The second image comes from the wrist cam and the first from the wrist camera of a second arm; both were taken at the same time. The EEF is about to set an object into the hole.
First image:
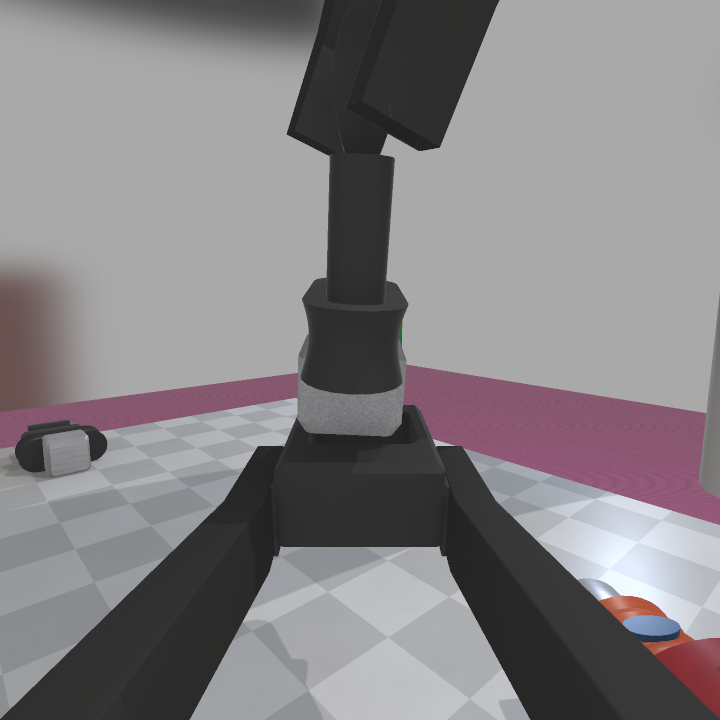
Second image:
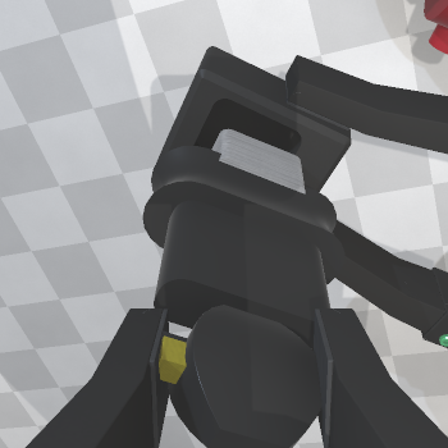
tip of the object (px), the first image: (349, 416)
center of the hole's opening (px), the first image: (362, 425)
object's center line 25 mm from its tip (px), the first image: (353, 331)
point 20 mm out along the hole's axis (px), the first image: (362, 358)
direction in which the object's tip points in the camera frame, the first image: [-0.05, 0.96, 0.28]
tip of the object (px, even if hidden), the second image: (245, 171)
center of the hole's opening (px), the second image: (242, 152)
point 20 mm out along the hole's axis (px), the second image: (235, 186)
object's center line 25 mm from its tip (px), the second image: (245, 216)
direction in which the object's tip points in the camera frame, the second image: [0.00, -0.57, 0.82]
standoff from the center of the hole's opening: 3.6 mm
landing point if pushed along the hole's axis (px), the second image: (246, 165)
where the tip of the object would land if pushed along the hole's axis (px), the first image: (349, 429)

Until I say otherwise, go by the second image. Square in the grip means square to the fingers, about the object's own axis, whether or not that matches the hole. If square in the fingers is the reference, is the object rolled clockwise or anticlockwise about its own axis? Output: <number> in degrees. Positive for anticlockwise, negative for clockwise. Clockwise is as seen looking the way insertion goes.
-24

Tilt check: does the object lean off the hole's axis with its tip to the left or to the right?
left

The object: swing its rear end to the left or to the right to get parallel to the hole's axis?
left

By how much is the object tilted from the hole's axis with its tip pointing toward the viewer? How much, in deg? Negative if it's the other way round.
-1

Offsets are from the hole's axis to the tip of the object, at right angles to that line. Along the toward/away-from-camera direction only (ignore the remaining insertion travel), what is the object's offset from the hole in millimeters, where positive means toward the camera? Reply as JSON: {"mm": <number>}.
{"mm": -4.4}

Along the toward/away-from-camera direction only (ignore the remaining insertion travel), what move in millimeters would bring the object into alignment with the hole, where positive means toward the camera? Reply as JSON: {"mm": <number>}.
{"mm": 4.4}

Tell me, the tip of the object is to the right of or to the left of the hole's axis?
right

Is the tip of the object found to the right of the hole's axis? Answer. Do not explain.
yes

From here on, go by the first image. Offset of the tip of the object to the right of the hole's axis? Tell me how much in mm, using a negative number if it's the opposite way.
-3.7

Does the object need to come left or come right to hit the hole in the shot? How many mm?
Right, 3.7 mm

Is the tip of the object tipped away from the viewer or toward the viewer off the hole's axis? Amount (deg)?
6 degrees away

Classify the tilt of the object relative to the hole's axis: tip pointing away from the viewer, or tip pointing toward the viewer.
away
